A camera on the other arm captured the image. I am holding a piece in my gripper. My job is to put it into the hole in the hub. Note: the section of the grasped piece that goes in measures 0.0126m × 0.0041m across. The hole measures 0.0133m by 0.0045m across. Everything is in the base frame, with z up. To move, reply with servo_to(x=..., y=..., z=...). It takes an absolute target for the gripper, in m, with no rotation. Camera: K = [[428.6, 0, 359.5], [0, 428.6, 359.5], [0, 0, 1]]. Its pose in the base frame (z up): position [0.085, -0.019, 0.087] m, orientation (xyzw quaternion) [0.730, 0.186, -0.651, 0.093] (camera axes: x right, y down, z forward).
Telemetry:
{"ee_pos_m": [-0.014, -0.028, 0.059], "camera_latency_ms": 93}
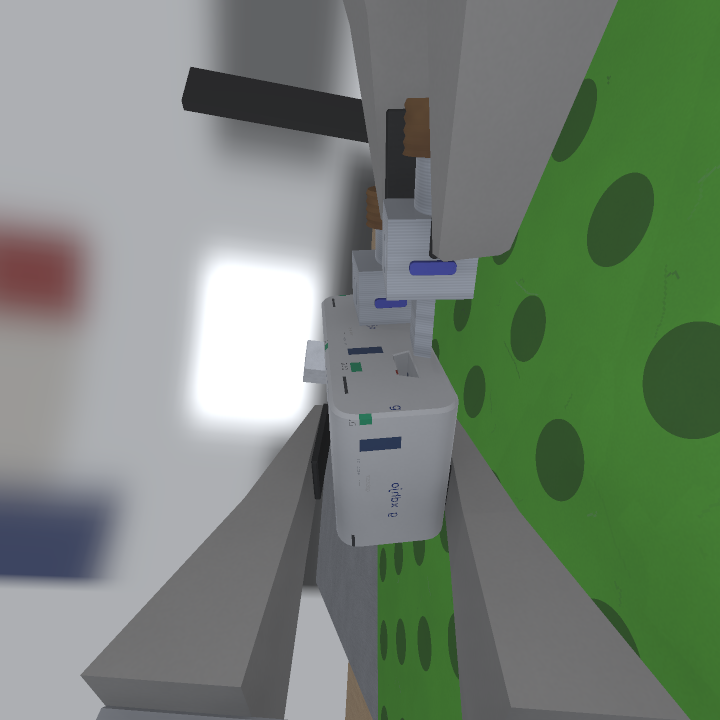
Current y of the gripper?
-0.028
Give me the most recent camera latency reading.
93 ms
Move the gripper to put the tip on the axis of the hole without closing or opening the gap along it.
servo_to(x=-0.012, y=-0.029, z=0.063)
